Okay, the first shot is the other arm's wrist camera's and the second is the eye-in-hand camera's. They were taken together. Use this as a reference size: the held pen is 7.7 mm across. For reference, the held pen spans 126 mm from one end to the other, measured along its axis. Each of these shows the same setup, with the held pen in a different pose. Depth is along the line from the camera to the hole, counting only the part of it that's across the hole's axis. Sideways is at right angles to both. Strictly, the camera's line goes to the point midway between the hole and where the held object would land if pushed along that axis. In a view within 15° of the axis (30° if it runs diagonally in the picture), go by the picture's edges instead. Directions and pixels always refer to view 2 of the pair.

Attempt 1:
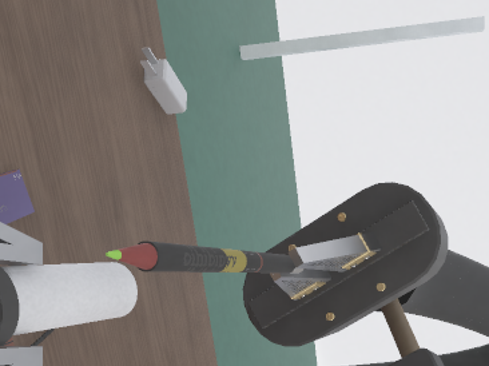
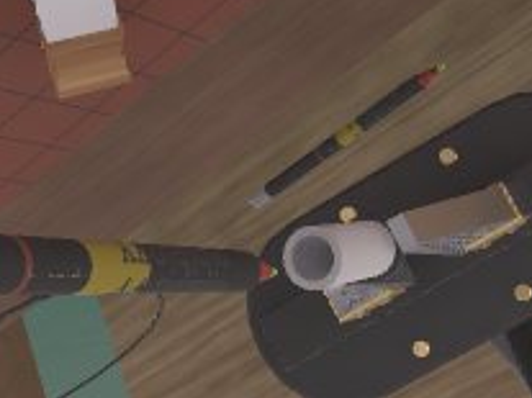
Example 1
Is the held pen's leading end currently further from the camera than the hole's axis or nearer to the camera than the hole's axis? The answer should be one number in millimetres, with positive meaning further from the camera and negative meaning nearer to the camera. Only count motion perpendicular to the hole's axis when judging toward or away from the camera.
8.1
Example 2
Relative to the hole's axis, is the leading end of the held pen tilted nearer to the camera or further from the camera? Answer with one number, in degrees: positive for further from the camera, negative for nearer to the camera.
1
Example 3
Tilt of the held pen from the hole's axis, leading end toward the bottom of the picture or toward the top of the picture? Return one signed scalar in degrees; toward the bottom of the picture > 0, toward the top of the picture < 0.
5
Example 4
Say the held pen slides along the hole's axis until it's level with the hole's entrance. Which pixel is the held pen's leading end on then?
[276, 272]
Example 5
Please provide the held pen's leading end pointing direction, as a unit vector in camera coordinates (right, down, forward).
[0.32, 0.01, 0.95]

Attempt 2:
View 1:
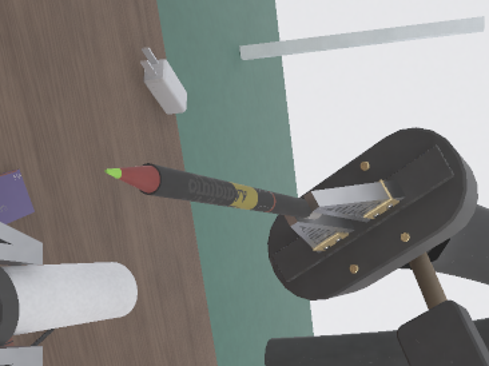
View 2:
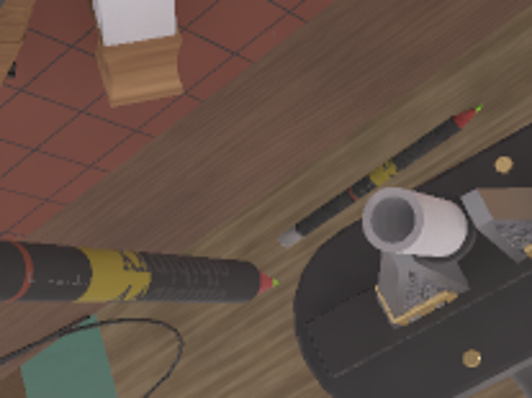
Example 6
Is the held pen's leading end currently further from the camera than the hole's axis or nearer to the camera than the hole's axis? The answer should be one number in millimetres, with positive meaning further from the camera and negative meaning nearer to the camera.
22.6
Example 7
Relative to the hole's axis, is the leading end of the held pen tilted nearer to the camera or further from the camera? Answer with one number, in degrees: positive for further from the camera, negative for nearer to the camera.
0
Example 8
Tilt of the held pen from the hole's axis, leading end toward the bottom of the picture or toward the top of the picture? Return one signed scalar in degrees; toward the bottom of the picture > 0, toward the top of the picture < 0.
1
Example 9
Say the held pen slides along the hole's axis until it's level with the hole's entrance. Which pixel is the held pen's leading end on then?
[280, 283]
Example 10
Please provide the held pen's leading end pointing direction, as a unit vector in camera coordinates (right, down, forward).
[0.32, 0.02, 0.95]

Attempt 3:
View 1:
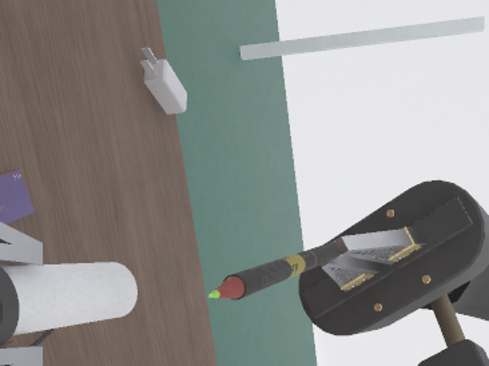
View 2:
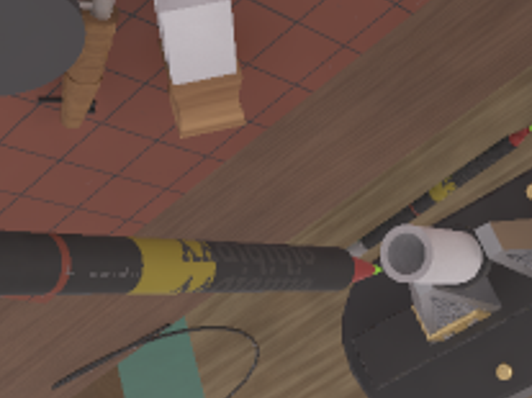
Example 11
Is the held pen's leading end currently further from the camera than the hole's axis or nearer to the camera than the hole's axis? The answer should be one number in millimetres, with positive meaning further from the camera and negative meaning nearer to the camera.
-6.9
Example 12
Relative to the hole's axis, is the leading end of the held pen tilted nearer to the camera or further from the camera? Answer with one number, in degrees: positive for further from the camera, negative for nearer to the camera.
-7
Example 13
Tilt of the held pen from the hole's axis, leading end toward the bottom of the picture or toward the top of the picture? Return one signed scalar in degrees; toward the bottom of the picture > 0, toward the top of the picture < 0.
-1
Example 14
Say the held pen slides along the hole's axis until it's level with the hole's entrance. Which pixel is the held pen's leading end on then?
[435, 271]
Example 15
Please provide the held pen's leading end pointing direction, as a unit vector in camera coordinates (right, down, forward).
[0.51, 0.00, 0.86]

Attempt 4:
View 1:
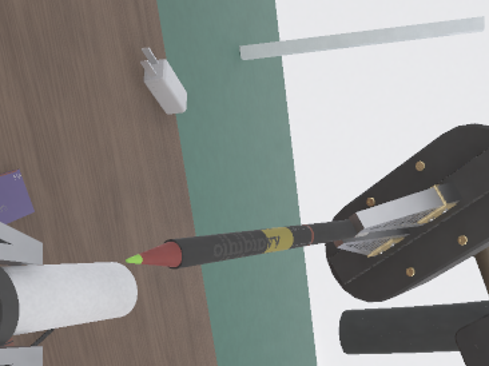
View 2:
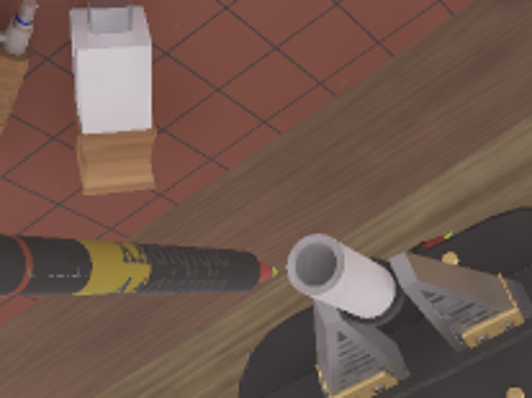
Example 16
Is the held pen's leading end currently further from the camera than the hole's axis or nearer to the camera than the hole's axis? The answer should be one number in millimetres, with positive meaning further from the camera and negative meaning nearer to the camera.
4.5
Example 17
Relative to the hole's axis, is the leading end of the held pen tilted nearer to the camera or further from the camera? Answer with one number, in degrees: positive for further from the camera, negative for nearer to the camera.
4
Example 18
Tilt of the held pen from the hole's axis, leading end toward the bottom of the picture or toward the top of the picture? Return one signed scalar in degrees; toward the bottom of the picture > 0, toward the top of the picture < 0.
-9
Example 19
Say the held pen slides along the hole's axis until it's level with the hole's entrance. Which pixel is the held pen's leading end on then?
[287, 277]
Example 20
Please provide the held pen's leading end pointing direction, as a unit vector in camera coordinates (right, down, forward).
[0.32, 0.01, 0.95]

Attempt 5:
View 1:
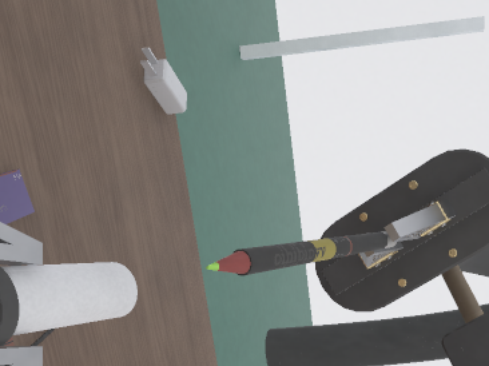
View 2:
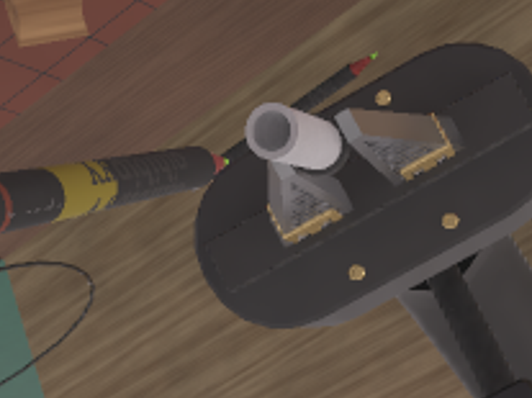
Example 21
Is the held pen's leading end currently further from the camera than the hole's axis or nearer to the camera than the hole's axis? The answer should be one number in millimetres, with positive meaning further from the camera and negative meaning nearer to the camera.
-2.7
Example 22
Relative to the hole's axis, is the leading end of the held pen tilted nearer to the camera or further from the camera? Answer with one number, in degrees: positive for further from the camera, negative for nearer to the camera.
3
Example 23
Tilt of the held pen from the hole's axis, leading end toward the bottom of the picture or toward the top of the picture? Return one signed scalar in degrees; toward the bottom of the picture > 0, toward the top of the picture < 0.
-8
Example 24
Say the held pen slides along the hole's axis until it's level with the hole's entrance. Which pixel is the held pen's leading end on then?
[274, 170]
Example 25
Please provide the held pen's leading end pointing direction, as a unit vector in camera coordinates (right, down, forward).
[0.23, -0.18, 0.96]

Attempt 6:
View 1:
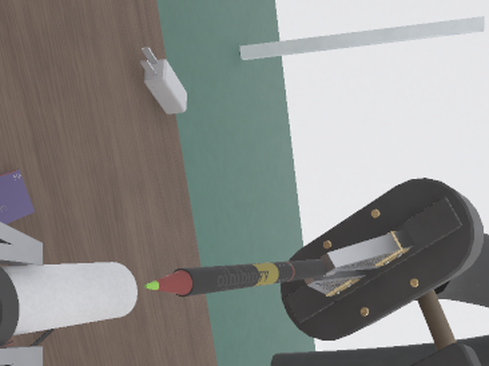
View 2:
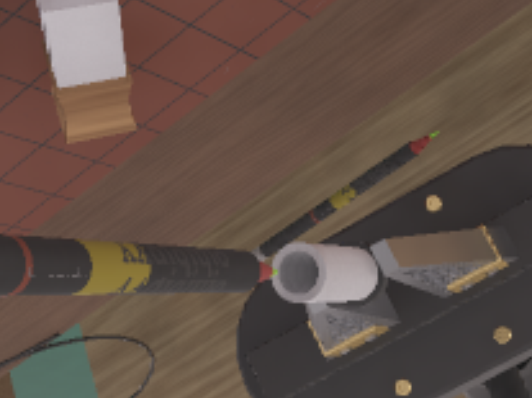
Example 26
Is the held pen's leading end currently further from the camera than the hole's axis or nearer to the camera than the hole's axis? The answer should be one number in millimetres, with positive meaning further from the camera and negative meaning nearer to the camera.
0.0
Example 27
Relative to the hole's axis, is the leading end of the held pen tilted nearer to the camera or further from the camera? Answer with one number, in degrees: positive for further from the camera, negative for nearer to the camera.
0
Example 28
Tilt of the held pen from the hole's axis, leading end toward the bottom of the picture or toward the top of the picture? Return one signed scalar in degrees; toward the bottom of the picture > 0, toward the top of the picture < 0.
0
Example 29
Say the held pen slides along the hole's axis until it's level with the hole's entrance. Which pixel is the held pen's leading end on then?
[298, 272]
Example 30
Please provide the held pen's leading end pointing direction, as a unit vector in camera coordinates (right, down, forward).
[0.32, 0.01, 0.95]
